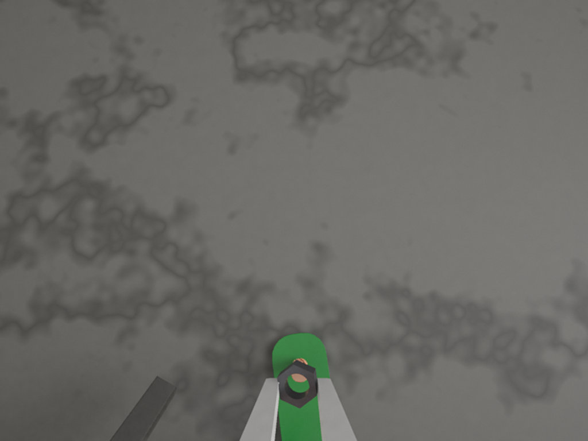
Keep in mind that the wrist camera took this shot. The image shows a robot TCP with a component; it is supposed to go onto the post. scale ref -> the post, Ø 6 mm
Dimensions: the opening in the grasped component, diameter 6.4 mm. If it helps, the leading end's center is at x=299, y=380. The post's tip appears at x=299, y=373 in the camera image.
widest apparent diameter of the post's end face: 19 px
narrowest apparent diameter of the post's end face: 18 px
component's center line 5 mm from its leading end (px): x=296, y=386
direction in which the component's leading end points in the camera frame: [0.14, 0.05, 0.99]
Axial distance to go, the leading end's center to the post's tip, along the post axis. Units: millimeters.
Unclear from nearly end-on: roughly 18 to 34 mm. A side view would settle it.
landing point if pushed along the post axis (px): x=299, y=369
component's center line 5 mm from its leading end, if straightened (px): x=299, y=382
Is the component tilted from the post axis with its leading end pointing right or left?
right
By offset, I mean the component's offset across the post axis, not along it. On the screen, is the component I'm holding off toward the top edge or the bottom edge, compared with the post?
top
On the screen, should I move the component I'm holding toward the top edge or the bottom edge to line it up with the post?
bottom
